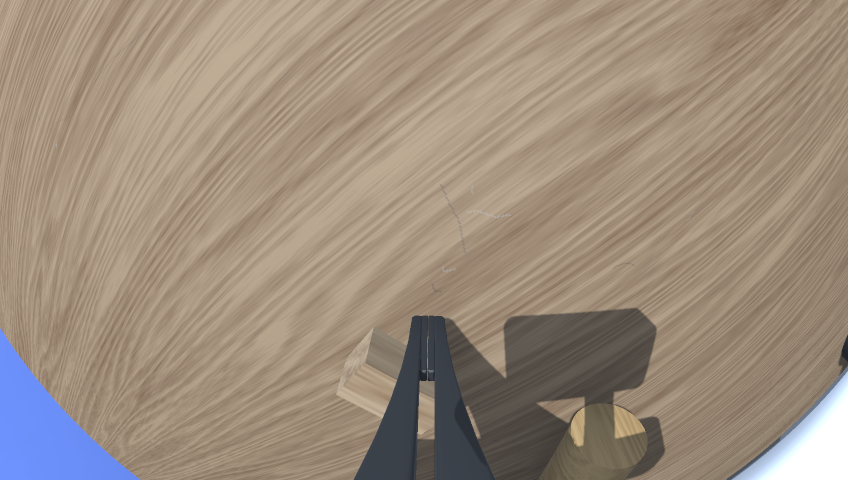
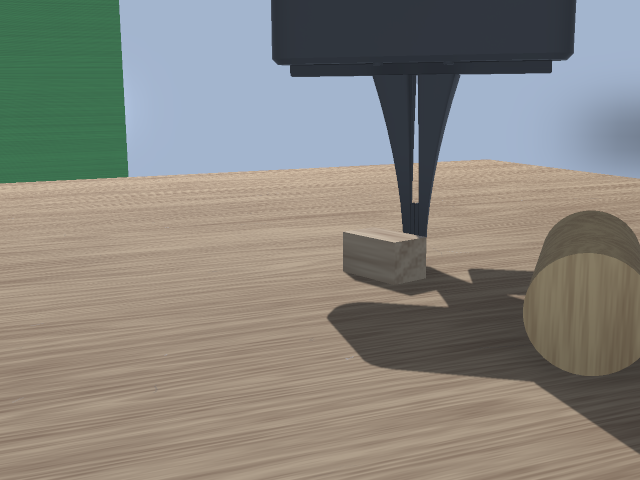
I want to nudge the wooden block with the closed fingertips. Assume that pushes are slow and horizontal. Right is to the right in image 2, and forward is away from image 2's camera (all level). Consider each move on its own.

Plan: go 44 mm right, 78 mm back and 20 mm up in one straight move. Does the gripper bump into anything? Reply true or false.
true

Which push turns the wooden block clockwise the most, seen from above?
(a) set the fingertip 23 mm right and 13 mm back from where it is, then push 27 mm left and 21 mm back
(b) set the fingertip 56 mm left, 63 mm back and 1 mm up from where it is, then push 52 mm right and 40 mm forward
(a)

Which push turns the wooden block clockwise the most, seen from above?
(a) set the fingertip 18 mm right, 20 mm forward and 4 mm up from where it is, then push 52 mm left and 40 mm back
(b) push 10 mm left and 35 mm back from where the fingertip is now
(b)

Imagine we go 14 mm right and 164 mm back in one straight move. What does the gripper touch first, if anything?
The wooden block

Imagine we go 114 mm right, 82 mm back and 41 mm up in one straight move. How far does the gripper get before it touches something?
All the way

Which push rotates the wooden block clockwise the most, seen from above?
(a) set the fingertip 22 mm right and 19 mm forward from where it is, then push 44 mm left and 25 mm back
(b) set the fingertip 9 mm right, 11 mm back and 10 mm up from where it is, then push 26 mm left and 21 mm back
(b)

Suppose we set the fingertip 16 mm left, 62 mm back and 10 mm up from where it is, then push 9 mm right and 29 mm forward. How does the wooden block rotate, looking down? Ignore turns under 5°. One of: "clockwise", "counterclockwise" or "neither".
counterclockwise

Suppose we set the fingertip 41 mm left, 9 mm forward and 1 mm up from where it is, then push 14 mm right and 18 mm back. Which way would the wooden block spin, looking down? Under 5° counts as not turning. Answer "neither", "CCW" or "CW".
neither

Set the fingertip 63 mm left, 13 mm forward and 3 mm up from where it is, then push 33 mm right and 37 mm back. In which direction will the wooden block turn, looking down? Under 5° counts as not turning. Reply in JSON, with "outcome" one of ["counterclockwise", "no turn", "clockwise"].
{"outcome": "counterclockwise"}

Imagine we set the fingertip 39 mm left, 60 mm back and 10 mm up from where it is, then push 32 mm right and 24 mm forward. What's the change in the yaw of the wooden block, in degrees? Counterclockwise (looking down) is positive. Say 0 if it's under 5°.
27

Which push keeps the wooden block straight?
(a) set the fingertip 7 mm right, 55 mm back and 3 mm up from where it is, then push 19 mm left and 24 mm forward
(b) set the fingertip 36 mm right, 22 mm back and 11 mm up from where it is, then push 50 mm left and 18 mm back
(a)

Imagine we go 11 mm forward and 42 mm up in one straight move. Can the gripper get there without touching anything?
Yes.

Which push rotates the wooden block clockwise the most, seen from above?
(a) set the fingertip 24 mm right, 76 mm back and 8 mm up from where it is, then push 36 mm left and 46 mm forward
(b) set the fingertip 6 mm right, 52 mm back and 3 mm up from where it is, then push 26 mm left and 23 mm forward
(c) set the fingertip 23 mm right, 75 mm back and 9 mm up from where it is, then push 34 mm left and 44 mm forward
(b)
